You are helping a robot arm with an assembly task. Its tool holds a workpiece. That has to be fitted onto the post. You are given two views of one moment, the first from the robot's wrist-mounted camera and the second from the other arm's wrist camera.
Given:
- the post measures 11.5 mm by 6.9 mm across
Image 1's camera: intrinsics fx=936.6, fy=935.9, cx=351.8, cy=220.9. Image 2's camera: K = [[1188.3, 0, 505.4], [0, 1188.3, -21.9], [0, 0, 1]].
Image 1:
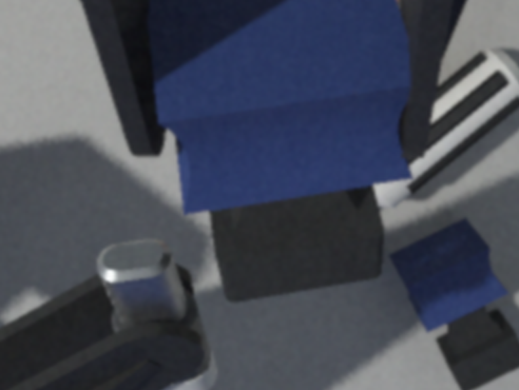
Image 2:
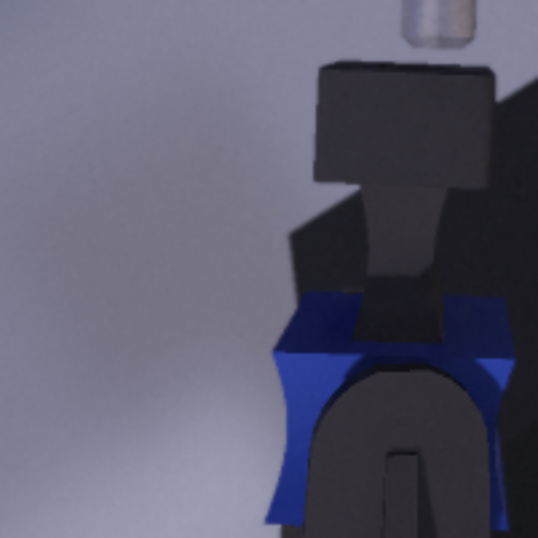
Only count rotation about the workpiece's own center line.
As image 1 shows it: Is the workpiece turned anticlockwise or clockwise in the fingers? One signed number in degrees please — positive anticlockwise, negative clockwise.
+10
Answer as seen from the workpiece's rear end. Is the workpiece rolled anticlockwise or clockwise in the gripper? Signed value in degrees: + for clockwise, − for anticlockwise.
-10
